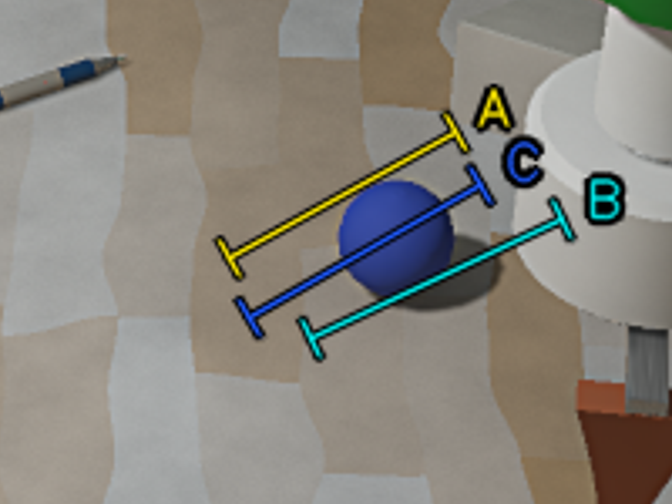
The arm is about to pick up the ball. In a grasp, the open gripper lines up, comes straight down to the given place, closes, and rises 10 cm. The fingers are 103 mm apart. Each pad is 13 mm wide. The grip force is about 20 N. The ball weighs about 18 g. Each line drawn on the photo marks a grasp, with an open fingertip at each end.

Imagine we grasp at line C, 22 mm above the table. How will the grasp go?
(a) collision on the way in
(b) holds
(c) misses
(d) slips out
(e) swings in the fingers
b
